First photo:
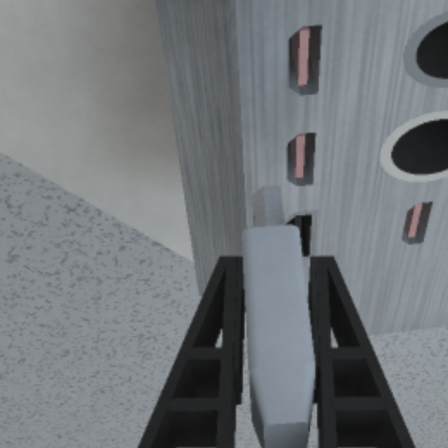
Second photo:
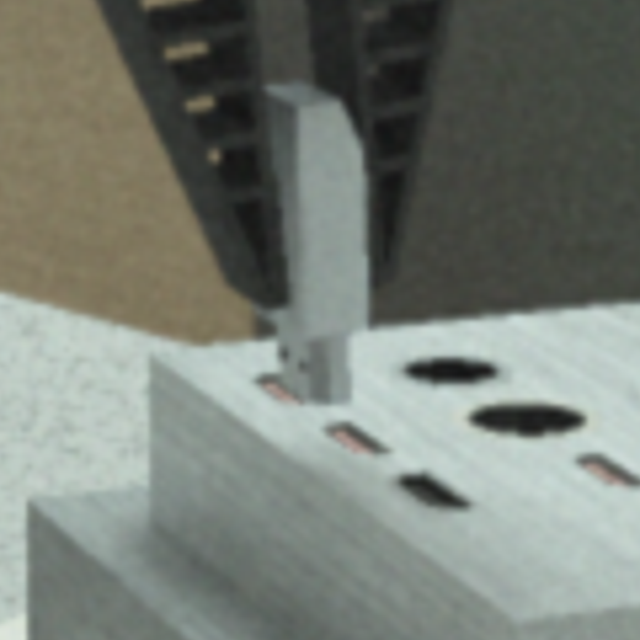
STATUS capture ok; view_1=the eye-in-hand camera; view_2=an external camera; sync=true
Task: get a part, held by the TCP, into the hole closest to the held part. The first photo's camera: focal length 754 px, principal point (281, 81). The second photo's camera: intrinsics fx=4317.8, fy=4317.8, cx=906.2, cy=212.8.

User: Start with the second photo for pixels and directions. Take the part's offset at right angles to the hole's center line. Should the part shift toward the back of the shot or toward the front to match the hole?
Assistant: Toward the back
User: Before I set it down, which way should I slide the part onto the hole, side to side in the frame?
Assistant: Right
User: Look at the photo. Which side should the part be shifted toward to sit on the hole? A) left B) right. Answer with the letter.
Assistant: B
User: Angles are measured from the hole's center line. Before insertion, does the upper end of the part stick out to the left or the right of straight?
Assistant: left
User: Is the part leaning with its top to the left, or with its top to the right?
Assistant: Top to the left
